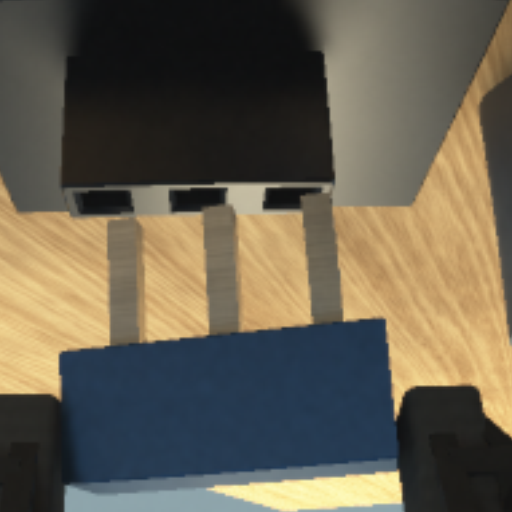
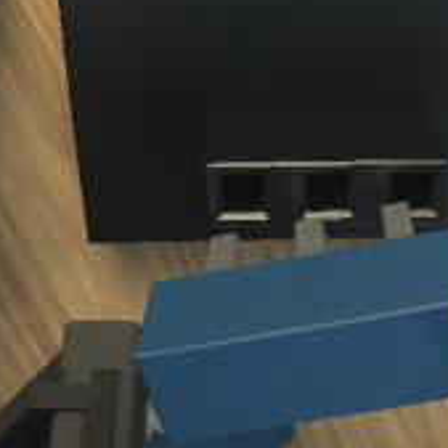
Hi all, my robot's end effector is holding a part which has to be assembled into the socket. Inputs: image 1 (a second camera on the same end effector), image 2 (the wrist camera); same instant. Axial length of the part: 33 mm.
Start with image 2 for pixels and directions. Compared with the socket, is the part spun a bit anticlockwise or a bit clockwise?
anticlockwise
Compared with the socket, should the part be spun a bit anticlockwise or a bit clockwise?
clockwise
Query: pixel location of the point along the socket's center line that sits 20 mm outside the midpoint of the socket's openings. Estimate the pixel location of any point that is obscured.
[337, 272]
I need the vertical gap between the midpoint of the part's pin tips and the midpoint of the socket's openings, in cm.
0.3 cm
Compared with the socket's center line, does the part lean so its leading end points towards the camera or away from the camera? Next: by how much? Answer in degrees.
Away, 1 degree
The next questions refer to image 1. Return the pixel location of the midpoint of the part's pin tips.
[219, 211]
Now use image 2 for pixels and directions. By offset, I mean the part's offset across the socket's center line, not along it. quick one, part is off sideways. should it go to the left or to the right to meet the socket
to the right
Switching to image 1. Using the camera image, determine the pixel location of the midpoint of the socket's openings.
[198, 200]
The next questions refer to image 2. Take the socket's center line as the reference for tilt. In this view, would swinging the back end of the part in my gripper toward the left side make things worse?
Yes
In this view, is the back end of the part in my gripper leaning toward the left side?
Yes
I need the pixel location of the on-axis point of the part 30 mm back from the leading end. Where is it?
[312, 361]
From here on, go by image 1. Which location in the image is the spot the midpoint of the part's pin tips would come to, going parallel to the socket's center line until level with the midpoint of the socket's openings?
[218, 187]
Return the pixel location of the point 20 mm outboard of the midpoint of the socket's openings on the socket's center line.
[201, 351]
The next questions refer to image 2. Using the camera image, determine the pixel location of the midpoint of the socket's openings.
[328, 195]
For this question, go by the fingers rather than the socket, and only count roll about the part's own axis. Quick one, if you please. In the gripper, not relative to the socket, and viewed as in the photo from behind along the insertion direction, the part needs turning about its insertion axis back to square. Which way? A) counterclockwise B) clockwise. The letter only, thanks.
B
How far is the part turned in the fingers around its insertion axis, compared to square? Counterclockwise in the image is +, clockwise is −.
12°
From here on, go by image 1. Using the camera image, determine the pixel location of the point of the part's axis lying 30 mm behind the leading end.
[234, 455]
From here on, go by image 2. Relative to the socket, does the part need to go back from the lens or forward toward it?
Forward toward the lens, 3 mm.
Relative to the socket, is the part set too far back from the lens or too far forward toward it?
Too far back from the lens, 3 mm.
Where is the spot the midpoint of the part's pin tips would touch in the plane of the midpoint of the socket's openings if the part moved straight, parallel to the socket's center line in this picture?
[310, 219]
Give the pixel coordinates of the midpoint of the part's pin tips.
[310, 230]
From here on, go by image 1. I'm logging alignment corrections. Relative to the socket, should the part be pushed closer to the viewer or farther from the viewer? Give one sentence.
It should be pushed farther from the viewer.
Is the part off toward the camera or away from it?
toward
